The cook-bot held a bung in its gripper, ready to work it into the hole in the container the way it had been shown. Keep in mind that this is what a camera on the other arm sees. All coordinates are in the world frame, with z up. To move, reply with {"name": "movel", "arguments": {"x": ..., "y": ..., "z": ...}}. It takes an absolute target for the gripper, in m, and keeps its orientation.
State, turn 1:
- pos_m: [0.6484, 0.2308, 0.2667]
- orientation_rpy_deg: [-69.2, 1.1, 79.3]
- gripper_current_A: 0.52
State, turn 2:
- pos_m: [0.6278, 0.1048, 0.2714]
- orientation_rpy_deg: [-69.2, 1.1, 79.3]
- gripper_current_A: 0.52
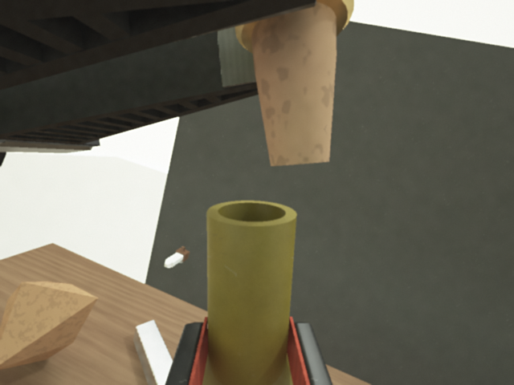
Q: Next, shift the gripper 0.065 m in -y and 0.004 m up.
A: {"name": "movel", "arguments": {"x": 0.6278, "y": 0.0398, "z": 0.2754}}
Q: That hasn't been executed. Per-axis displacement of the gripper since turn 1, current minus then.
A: [-0.0206, -0.1260, 0.0047]
